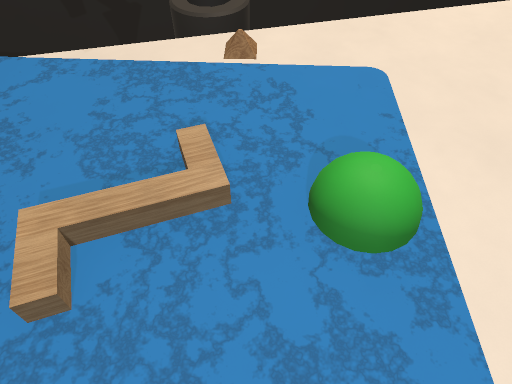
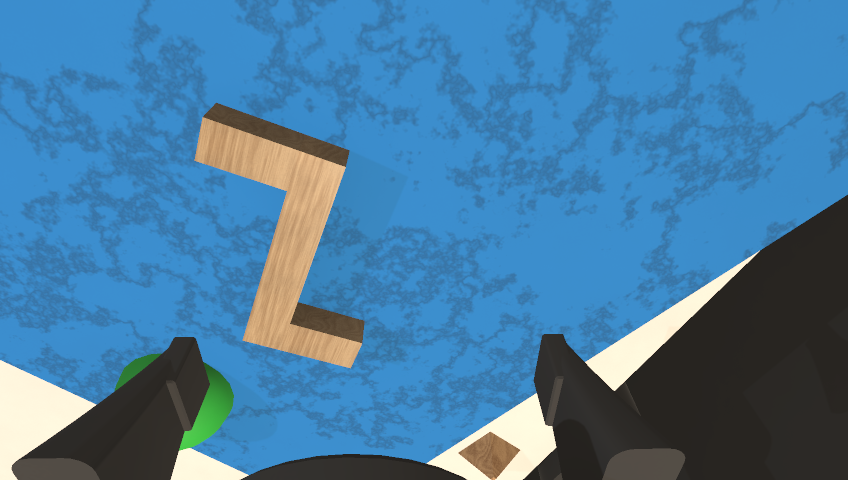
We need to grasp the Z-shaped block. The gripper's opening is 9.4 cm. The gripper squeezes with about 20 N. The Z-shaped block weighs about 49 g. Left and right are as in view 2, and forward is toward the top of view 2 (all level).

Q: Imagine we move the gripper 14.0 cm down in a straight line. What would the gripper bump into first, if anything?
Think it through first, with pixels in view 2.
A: Path of the gripper's tip: [372, 359] to [387, 156]
Height above the table: 12.6 cm to -1.3 cm
After 10.9 cm, a finger hits the Z-shaped block at [277, 166].
Answer: The Z-shaped block
